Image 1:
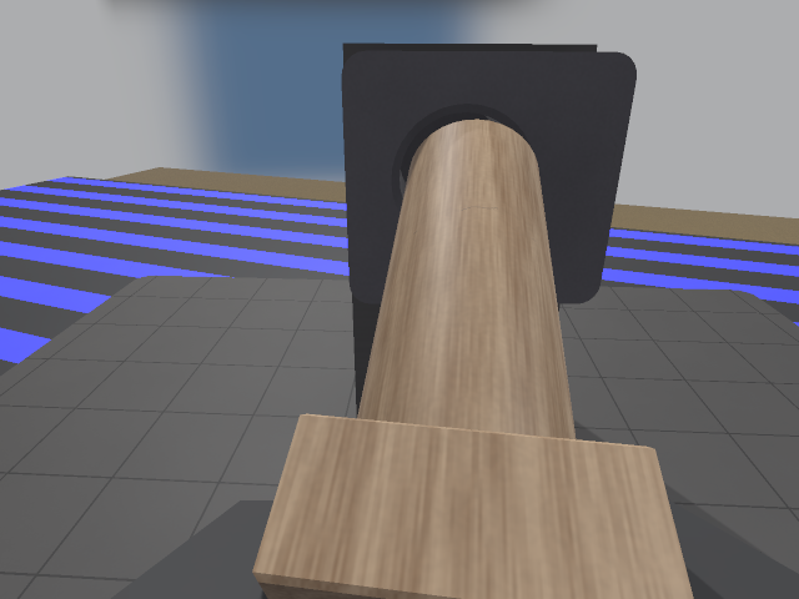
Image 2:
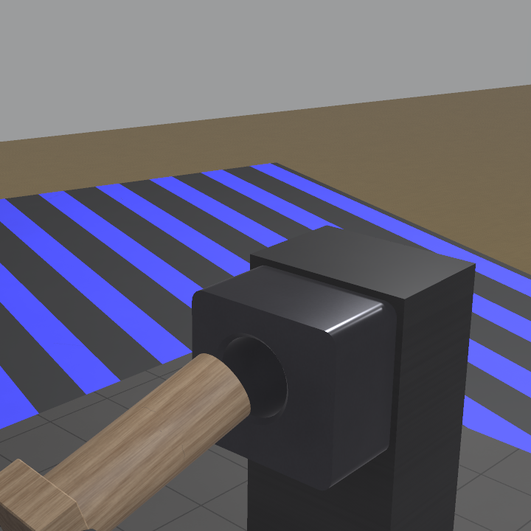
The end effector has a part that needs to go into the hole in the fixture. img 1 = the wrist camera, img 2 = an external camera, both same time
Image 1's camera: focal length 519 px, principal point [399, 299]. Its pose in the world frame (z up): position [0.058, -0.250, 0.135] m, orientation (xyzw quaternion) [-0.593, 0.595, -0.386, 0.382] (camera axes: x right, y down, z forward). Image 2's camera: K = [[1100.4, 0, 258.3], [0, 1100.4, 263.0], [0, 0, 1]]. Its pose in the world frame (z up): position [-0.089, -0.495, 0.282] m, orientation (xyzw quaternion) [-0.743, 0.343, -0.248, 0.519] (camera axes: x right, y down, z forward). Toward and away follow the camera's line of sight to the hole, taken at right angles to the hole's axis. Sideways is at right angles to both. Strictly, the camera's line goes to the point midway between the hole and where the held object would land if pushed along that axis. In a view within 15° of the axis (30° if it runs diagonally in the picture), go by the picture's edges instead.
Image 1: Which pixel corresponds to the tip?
[472, 181]
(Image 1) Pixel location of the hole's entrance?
[463, 180]
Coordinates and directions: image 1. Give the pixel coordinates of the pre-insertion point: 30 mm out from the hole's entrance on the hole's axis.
[482, 213]
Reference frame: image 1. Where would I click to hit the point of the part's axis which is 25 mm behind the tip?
[469, 255]
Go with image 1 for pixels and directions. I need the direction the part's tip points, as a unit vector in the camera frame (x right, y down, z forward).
[0.12, -0.69, 0.71]
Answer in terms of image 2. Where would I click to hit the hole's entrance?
[250, 379]
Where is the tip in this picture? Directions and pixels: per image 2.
[222, 385]
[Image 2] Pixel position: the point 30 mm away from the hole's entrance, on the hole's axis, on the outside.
[192, 408]
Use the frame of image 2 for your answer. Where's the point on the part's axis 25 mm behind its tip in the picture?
[169, 428]
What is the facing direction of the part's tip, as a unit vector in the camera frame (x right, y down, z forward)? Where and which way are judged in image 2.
[0.70, -0.52, 0.49]
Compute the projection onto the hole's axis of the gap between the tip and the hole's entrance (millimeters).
14.7
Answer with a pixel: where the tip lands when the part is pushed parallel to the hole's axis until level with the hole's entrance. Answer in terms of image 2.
[250, 372]
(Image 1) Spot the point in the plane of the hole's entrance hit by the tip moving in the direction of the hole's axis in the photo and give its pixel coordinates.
[464, 168]
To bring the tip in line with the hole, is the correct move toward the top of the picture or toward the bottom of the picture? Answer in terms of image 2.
down
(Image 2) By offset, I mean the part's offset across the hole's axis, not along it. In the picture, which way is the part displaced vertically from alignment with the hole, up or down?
Up
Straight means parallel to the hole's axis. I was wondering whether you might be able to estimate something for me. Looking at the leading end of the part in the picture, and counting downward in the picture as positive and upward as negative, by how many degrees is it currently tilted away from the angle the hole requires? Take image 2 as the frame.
-11°
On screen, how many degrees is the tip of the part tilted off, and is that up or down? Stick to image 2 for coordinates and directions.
11°, up
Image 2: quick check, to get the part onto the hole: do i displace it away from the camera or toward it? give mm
away from the camera, 1.7 mm
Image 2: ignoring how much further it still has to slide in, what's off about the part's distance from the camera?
it's too close
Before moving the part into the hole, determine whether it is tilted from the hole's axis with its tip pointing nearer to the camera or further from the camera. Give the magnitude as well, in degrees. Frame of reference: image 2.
18° nearer
